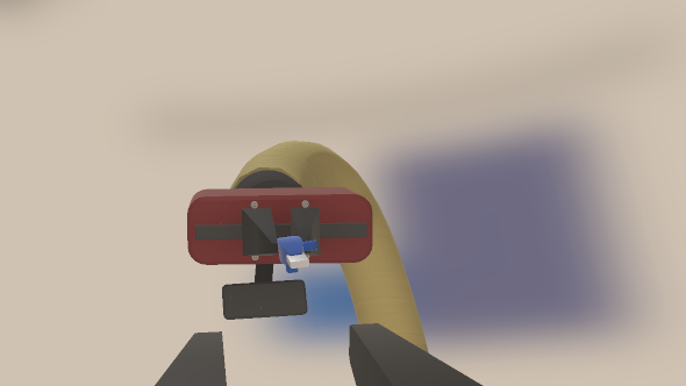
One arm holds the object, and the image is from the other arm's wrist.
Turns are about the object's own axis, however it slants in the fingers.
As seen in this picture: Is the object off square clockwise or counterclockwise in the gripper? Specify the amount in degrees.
Counterclockwise, 7°
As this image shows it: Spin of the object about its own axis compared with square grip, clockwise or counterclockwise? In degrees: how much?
Counterclockwise, 7°
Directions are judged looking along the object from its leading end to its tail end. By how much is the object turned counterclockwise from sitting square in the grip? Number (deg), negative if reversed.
7
